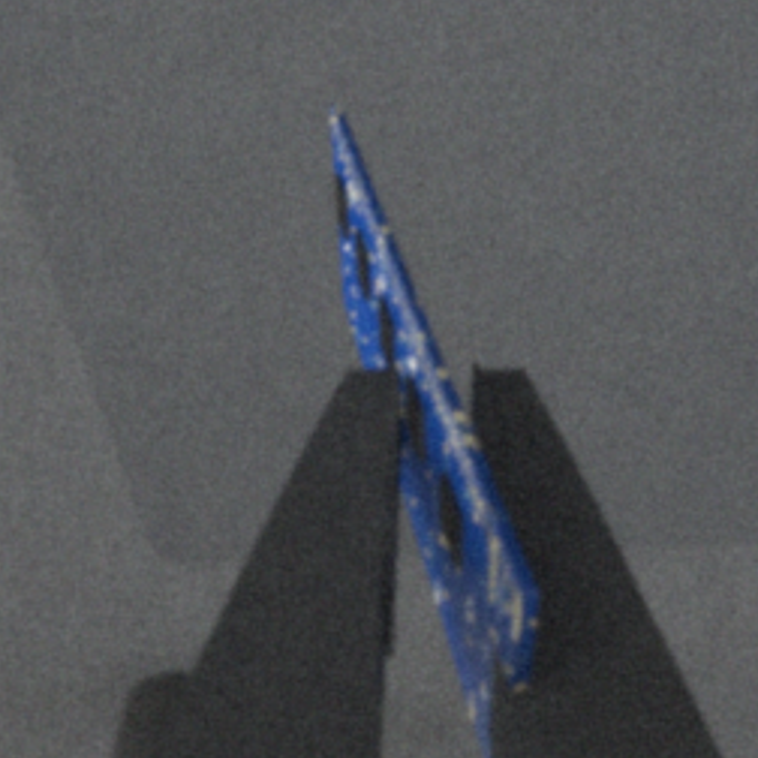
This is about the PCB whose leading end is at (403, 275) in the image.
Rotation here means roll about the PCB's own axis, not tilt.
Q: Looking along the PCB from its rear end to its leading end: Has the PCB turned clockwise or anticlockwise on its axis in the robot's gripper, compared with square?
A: Clockwise
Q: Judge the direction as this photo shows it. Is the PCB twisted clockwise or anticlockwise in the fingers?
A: Anticlockwise
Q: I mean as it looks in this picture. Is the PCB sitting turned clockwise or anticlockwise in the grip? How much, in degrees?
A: Anticlockwise, 17°
